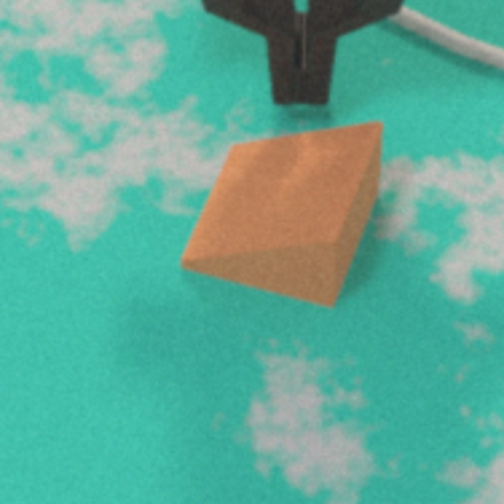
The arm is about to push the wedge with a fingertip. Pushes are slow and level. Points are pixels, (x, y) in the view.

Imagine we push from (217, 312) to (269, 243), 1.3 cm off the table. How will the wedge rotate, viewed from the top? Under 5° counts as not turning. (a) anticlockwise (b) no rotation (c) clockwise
b
